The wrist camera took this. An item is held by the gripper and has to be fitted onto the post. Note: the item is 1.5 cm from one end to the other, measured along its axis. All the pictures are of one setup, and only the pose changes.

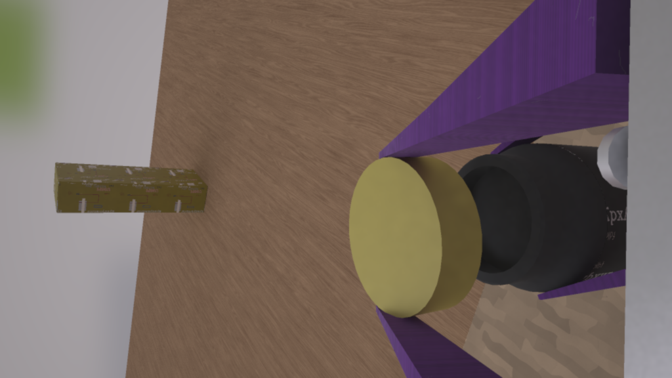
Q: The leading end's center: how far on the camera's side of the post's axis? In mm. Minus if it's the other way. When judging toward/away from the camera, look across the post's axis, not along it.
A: 0
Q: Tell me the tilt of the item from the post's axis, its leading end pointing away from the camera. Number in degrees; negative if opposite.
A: 0

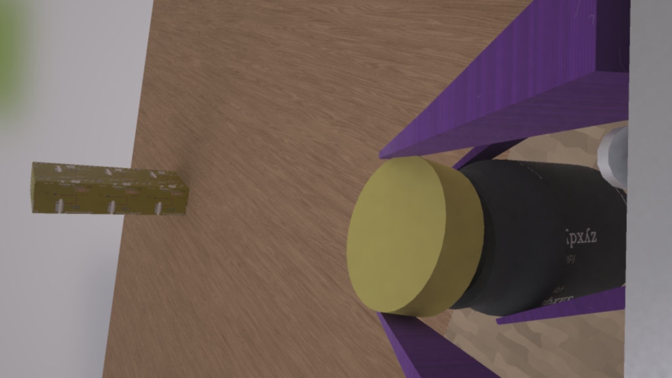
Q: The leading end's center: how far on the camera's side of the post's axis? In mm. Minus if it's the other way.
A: 0

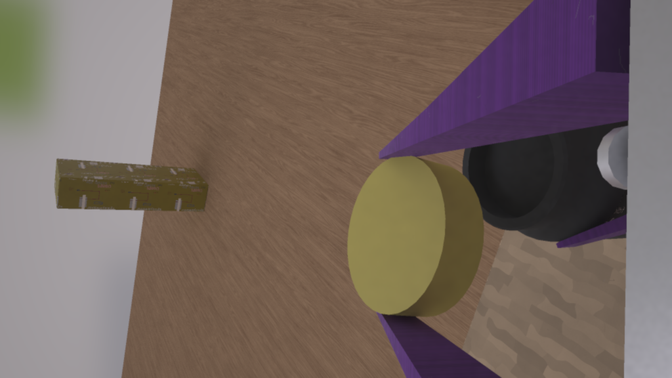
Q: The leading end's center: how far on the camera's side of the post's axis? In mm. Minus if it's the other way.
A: -4
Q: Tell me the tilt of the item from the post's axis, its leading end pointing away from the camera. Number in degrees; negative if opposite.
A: 1

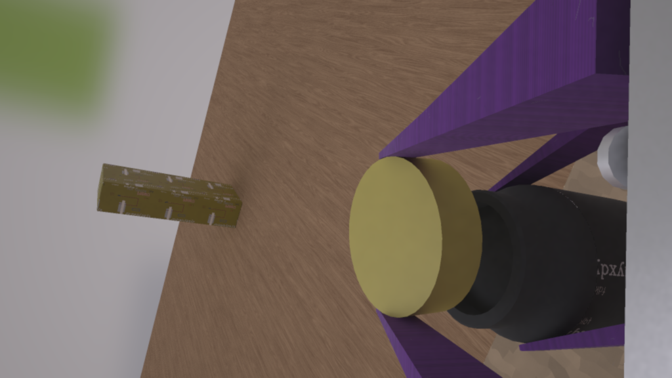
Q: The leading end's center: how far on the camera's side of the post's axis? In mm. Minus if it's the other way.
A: -2
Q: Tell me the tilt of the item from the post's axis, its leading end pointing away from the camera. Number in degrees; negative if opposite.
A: 4
